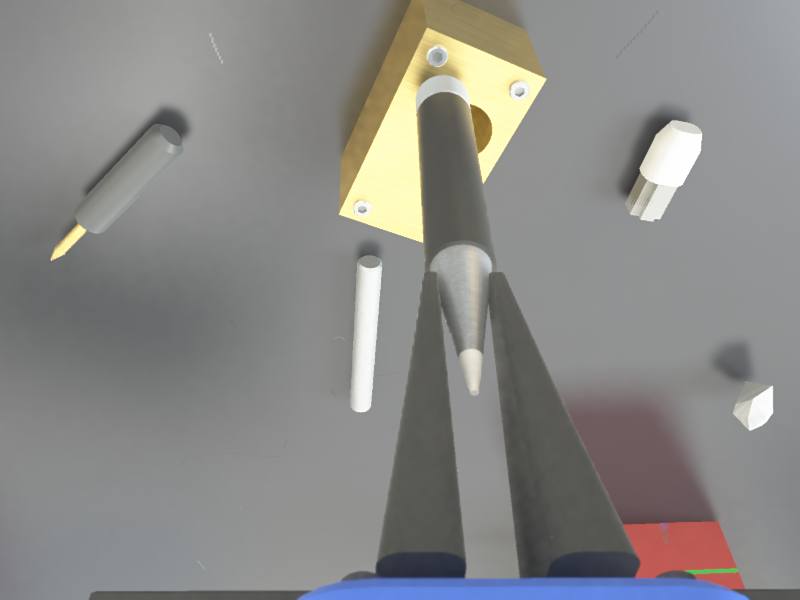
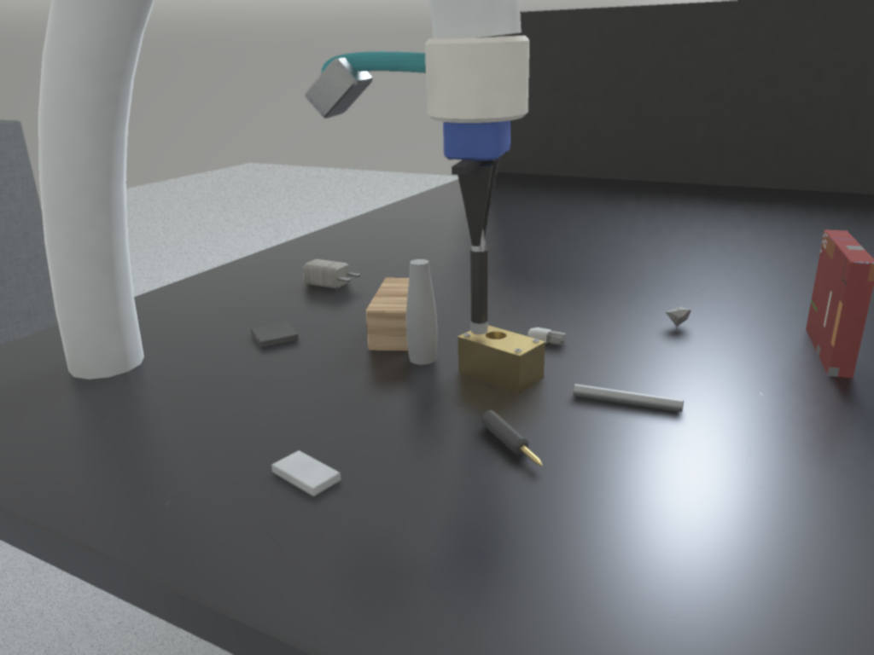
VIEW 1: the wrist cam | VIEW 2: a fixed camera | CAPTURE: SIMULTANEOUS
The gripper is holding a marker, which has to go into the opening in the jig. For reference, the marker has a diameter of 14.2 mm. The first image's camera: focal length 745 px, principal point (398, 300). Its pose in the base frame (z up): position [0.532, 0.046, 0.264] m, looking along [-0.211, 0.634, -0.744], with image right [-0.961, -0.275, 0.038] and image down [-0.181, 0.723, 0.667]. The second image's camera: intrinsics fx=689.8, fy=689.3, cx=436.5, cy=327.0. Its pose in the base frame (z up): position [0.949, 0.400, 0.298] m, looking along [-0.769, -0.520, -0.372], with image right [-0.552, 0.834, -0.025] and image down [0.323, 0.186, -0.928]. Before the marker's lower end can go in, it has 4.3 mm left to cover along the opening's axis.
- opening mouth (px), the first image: (460, 132)
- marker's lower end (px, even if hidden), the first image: (441, 98)
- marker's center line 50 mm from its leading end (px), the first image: (453, 205)
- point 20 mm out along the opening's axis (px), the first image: (468, 170)
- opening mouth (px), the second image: (495, 335)
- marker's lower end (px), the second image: (479, 331)
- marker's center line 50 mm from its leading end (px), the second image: (479, 275)
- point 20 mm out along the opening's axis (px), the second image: (496, 313)
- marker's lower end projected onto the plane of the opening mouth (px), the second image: (479, 336)
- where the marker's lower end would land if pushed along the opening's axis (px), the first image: (440, 91)
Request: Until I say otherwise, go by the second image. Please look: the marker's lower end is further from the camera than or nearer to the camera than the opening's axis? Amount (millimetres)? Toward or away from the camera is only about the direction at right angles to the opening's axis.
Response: nearer, 3.1 mm
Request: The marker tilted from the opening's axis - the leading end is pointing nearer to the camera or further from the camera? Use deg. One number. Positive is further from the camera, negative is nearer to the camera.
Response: 2
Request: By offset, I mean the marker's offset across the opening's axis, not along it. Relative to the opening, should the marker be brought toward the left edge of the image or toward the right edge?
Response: It should be brought toward the right edge.
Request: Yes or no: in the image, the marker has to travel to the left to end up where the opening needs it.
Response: No
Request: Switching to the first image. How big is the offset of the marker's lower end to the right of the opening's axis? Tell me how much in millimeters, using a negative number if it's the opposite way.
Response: -3.4
